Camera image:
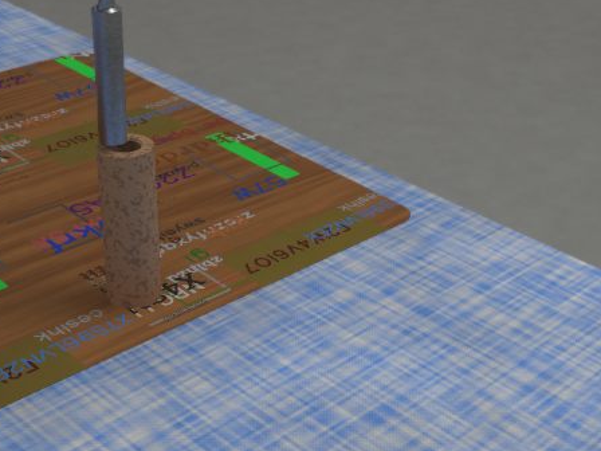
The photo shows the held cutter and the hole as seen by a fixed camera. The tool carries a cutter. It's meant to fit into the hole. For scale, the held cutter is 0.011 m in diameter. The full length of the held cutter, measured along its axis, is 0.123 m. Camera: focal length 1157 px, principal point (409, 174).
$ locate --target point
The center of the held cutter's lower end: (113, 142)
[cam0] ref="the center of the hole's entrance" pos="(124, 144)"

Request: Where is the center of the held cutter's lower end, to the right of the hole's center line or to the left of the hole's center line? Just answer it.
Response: left
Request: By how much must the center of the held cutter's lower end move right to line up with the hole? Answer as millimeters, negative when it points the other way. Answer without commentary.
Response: 4.4
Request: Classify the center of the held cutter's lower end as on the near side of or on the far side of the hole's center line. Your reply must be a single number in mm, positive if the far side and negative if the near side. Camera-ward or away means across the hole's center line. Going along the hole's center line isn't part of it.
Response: -1.6
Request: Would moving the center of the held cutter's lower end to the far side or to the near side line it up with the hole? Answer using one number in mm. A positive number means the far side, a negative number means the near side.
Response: 1.6
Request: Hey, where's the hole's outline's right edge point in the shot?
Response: (140, 143)
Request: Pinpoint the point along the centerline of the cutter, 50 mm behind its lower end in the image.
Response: (107, 19)
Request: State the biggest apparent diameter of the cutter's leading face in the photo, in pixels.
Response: 23 px
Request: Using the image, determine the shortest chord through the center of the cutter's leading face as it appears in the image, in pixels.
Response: 9 px
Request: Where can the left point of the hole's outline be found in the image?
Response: (109, 145)
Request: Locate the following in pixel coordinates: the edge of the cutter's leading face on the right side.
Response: (124, 142)
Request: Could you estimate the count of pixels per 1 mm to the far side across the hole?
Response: 1.1
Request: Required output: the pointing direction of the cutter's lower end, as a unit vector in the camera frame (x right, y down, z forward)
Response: [-0.06, 0.91, 0.41]
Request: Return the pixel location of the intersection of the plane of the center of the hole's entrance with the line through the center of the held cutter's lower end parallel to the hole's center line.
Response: (113, 147)
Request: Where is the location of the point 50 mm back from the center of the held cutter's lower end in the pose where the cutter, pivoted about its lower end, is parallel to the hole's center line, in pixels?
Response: (104, 21)
